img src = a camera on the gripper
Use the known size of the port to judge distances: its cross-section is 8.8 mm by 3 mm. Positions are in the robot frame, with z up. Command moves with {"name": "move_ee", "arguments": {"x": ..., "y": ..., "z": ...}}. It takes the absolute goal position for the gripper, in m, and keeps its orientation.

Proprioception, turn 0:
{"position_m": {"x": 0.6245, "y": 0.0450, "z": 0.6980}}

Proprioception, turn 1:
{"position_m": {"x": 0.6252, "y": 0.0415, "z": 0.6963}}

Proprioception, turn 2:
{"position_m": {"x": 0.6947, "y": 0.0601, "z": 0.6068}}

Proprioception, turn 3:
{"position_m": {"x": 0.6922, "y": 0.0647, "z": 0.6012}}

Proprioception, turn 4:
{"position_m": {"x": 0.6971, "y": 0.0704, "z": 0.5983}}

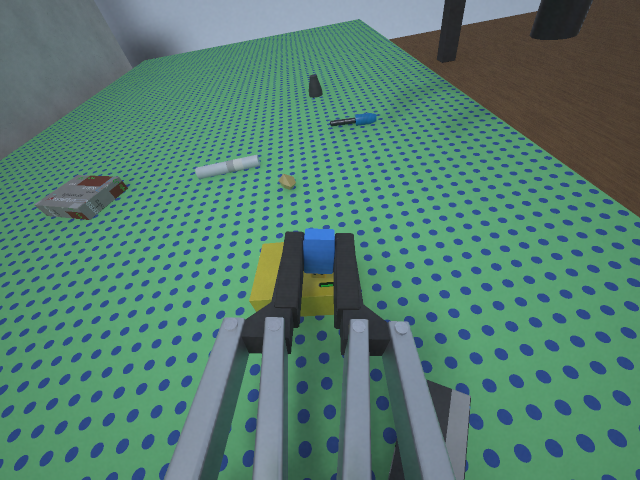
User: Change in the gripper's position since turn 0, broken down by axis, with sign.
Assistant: {"x": 0.0726, "y": 0.0254, "z": -0.0997}

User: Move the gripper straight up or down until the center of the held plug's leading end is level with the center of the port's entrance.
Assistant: {"name": "move_ee", "arguments": {"x": 0.6971, "y": 0.0704, "z": 0.5920}}
